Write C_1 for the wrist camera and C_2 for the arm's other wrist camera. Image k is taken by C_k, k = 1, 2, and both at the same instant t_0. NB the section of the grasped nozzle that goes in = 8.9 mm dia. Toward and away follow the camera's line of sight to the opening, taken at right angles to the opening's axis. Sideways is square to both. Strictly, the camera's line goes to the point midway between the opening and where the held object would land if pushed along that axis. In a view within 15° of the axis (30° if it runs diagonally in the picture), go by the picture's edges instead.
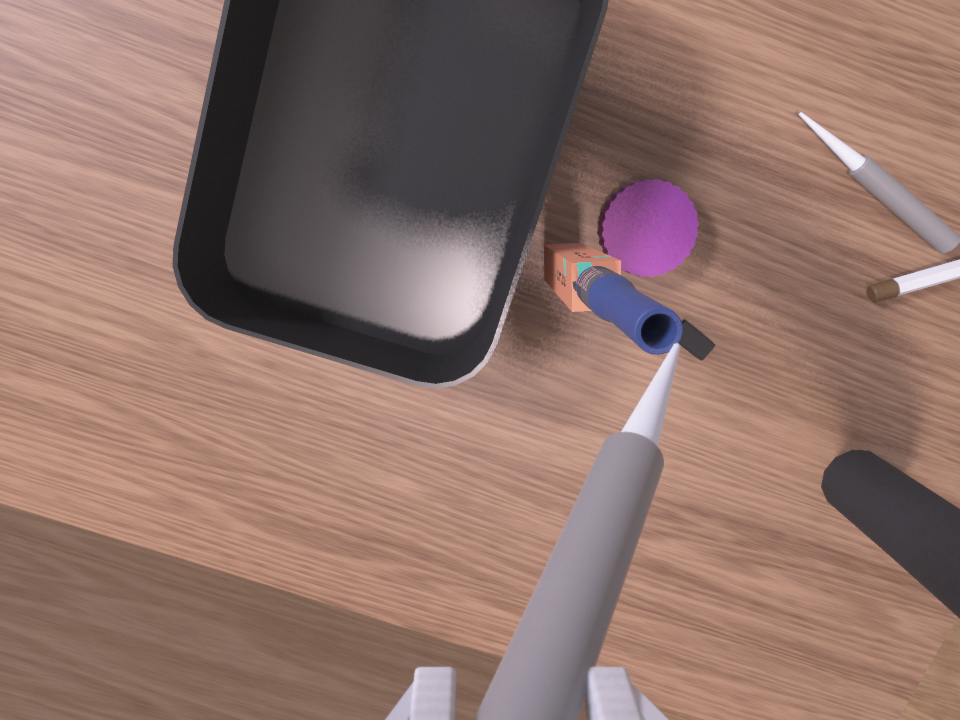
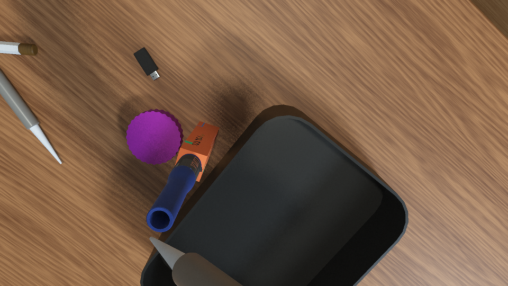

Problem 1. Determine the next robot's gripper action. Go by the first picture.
Tilt the grasped nozzle's tail end 25° right and 19° up in the image, pivoting on its tip. Move the grasped nozzle 1 mm right. Then guide it straight in.

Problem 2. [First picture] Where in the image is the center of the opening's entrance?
(658, 331)

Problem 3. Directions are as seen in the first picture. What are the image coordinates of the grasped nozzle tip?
(676, 346)

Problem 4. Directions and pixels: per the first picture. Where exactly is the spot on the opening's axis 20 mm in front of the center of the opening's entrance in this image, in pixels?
(679, 346)

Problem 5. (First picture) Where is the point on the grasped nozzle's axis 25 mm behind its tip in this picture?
(654, 400)

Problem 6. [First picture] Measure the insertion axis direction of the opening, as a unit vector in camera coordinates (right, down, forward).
[0.00, -0.23, 0.97]

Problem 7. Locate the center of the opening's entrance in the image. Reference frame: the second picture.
(159, 219)

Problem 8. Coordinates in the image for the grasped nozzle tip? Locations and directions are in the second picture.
(151, 238)

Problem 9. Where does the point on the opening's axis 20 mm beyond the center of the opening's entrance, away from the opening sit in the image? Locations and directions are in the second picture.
(149, 237)

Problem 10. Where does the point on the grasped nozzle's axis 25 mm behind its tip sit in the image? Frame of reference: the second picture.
(169, 253)

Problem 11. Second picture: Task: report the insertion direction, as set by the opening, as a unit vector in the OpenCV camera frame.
[0.00, -0.23, 0.97]

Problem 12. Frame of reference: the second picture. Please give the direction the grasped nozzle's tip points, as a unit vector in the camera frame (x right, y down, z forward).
[-0.52, -0.05, 0.85]

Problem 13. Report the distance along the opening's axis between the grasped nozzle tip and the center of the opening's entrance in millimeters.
20 mm

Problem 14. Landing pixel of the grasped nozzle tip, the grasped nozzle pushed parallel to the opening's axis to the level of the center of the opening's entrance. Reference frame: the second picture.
(161, 220)

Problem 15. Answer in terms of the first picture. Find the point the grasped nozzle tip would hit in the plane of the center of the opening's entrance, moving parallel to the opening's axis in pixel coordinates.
(656, 331)

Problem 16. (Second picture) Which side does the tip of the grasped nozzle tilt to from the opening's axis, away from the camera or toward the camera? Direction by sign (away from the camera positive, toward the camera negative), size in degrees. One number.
24

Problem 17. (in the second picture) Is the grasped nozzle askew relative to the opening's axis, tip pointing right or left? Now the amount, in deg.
22° left

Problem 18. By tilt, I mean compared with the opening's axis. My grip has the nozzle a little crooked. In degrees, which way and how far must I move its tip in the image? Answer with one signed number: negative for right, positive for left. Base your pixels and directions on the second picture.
-22°
